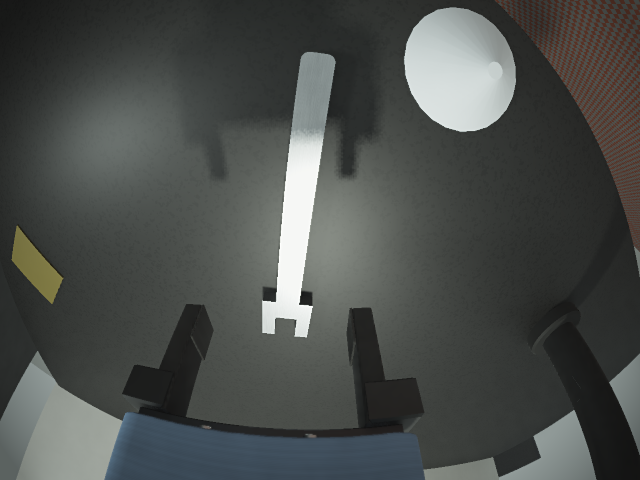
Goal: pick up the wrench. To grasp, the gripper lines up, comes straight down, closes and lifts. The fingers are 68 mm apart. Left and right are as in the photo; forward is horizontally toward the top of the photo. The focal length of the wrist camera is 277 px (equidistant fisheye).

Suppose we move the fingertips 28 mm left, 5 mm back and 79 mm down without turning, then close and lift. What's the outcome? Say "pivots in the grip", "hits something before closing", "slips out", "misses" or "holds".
hits something before closing

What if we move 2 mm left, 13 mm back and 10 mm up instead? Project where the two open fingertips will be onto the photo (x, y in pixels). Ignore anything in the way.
(208, 348) and (343, 353)

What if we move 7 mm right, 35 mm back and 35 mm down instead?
(246, 314) and (349, 315)
